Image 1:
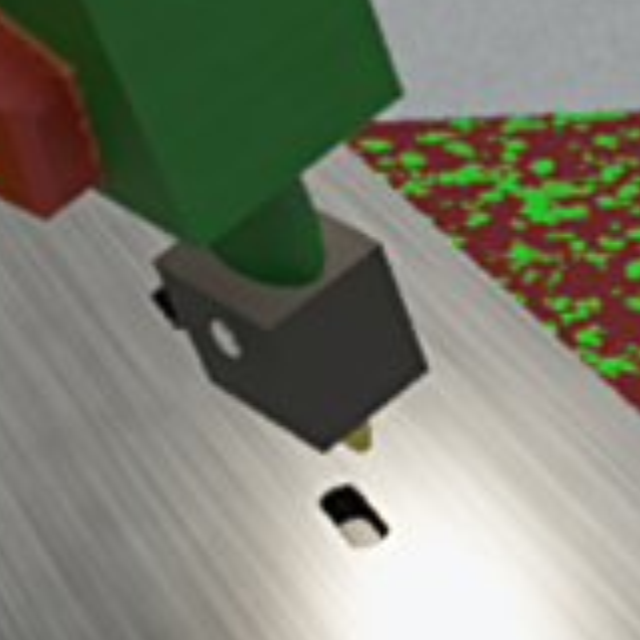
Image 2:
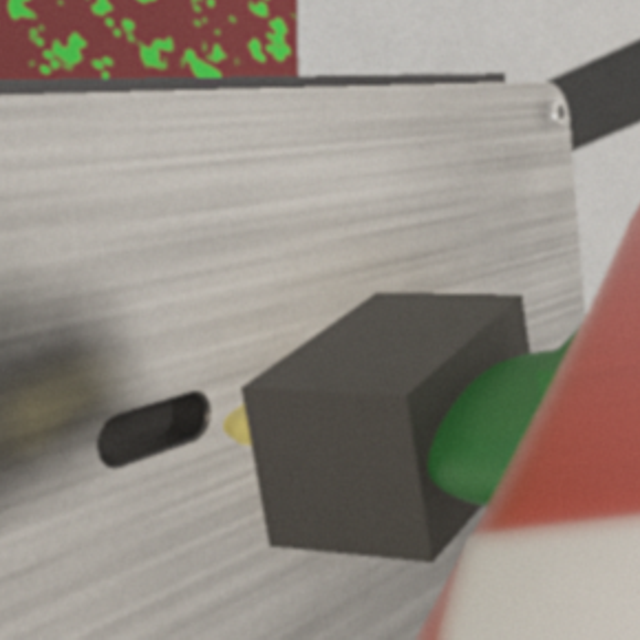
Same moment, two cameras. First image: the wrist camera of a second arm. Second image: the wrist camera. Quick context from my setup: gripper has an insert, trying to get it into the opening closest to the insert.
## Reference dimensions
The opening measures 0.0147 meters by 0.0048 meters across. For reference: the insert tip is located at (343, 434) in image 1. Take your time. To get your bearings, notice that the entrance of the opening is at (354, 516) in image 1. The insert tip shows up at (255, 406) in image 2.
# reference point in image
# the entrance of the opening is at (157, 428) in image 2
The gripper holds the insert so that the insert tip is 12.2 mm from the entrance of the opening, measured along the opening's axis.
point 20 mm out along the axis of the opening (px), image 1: (302, 381)
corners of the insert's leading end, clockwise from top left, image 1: (311, 425), (326, 413), (375, 444), (361, 456)
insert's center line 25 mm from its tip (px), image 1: (270, 265)
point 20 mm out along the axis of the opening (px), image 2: (302, 430)
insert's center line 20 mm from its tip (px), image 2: (420, 415)
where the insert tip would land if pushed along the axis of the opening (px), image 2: (168, 405)
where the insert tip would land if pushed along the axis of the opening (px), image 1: (373, 515)
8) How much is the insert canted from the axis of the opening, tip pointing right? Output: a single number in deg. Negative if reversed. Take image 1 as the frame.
2
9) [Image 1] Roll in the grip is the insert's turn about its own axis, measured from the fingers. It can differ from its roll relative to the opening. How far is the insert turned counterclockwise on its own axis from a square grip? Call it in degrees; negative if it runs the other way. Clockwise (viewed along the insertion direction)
-2
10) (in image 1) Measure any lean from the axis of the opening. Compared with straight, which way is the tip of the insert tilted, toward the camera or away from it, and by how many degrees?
Away from the camera, 5°
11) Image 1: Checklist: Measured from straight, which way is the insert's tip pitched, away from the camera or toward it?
The tip is pitched 5° away from the camera.
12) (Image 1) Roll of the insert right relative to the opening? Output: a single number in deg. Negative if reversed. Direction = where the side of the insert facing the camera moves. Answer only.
13
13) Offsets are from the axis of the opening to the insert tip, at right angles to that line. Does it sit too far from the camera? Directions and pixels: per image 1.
No.
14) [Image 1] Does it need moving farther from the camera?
Yes.
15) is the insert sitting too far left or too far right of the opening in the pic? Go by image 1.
too far right
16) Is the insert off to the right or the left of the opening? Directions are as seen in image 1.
It's off to the right.
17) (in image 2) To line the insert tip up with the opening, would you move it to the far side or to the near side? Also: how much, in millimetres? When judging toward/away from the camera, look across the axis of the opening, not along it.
1 mm to the near side
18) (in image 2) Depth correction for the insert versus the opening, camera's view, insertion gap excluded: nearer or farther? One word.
nearer
